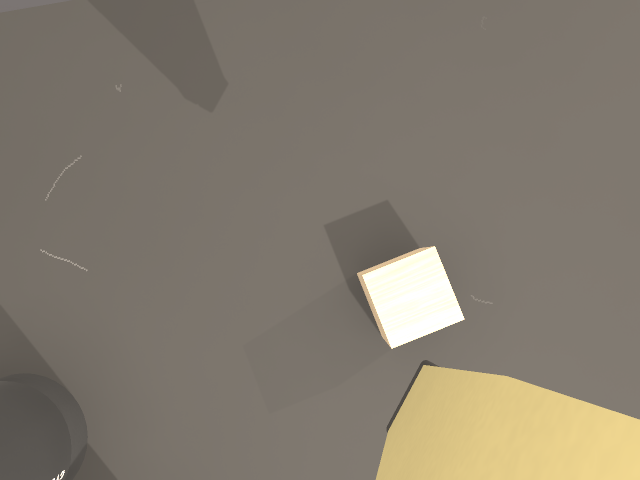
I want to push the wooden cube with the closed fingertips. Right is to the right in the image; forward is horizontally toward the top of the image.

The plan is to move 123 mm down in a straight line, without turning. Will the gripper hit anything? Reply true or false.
true
